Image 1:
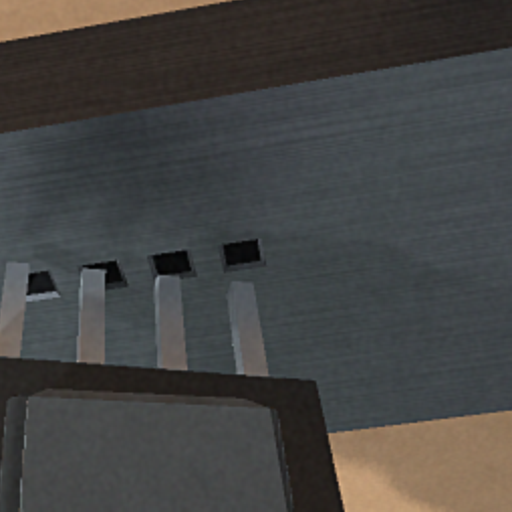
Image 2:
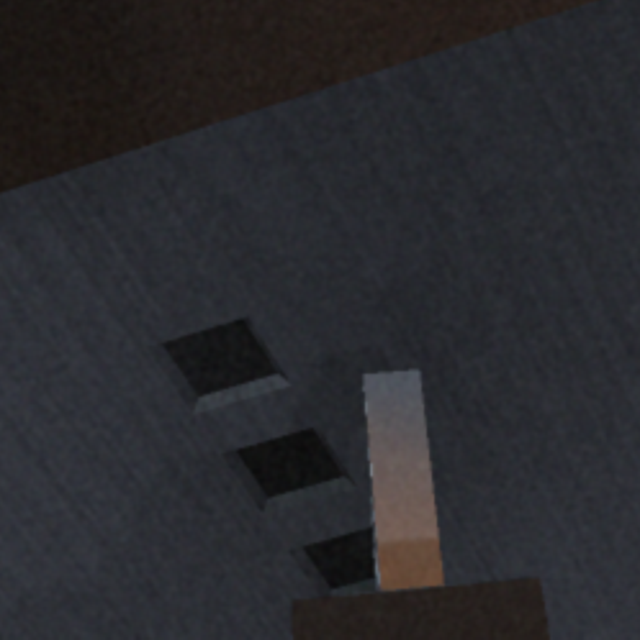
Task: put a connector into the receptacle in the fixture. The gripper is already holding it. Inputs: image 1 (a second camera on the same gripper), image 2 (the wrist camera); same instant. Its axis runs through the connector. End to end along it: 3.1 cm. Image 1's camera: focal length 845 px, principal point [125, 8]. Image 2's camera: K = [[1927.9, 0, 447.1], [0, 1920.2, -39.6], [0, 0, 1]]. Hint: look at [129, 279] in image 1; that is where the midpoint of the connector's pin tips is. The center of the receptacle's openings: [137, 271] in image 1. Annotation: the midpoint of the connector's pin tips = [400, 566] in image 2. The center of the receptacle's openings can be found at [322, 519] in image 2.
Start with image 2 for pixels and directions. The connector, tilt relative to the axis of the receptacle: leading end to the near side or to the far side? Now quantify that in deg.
Far side, 1°
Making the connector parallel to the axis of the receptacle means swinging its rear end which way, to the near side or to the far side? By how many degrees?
Far side, 1°
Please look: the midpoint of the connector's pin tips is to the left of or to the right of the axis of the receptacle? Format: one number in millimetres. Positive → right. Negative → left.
3.7
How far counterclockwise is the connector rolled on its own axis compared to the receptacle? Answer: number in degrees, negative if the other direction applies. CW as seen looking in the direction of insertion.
-20
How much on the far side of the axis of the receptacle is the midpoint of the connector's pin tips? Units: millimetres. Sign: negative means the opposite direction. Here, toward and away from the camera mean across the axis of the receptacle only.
-1.6
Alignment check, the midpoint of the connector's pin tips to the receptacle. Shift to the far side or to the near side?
Far side
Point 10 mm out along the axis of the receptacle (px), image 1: [140, 351]
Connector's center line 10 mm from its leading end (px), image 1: [131, 363]
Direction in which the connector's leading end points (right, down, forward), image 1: [-0.01, -0.54, 0.84]
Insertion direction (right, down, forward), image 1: [-0.02, -0.58, 0.82]
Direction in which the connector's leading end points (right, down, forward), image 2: [-0.10, -0.58, 0.81]
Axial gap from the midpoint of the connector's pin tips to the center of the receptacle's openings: 4.0 mm
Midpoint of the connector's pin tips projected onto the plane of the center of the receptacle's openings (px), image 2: [397, 496]
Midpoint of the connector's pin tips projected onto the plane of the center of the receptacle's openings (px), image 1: [129, 249]
